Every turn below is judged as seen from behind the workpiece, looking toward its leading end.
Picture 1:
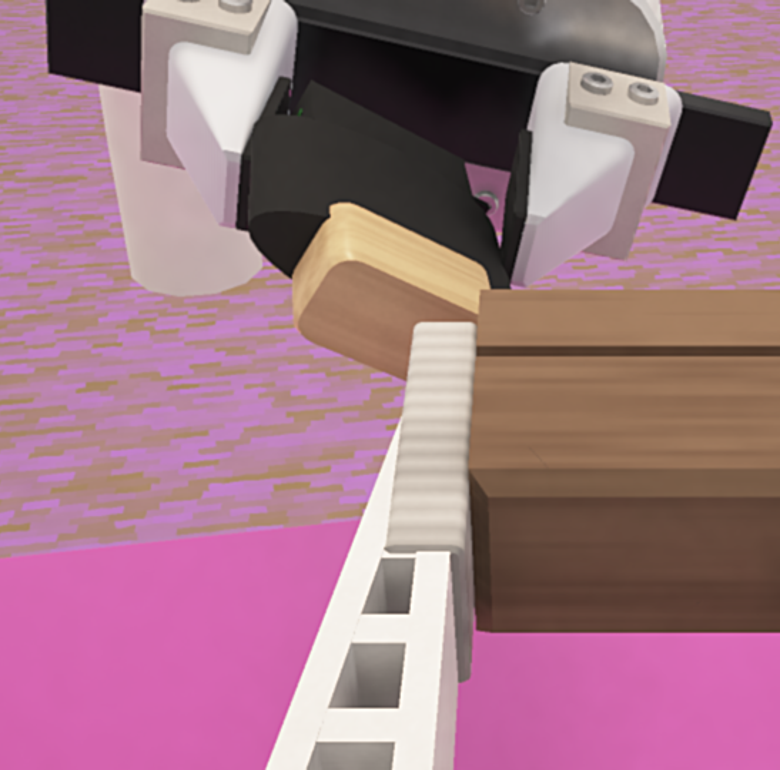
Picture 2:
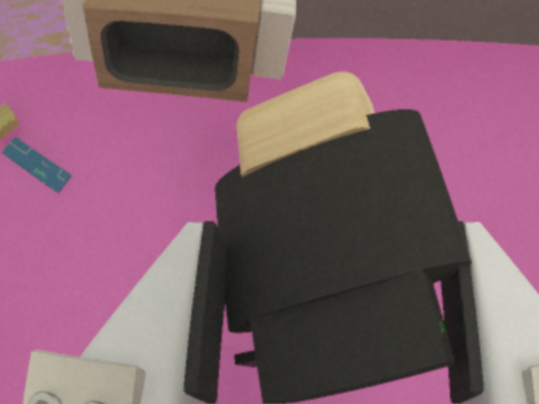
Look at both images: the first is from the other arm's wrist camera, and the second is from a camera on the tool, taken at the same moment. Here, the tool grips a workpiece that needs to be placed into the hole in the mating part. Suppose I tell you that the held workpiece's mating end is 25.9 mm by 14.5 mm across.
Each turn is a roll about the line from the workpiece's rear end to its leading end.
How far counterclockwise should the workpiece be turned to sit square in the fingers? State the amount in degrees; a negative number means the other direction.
-21

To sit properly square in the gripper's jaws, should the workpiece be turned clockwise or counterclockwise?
clockwise
